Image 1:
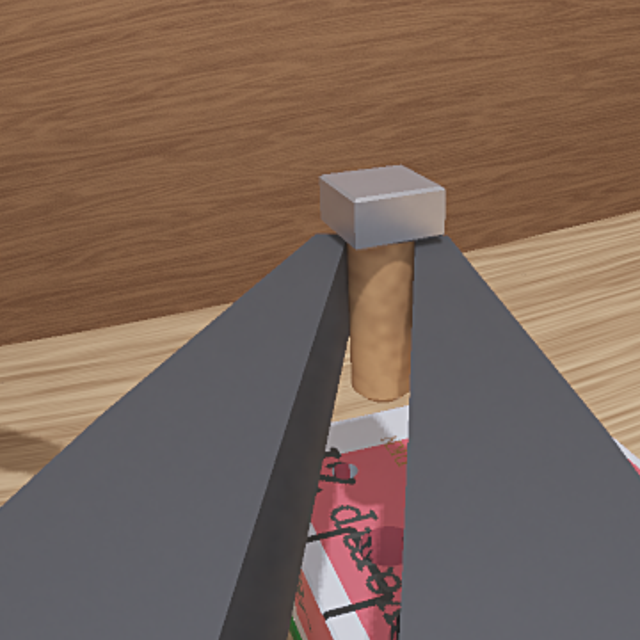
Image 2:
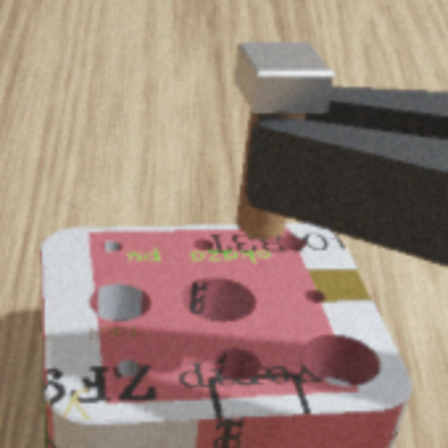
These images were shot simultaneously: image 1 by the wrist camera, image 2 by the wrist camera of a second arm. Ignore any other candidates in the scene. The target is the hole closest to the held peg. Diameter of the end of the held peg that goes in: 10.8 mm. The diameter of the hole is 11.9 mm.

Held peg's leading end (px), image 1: (383, 391)
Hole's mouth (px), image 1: (388, 545)
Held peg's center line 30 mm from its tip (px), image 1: (380, 229)
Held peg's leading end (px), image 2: (259, 231)
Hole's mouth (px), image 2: (237, 363)
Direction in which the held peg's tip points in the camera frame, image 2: [-0.07, 0.73, 0.68]
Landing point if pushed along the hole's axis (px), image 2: (240, 365)
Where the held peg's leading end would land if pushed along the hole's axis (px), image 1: (386, 548)
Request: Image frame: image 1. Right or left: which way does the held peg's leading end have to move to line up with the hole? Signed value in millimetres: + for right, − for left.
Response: 0.6
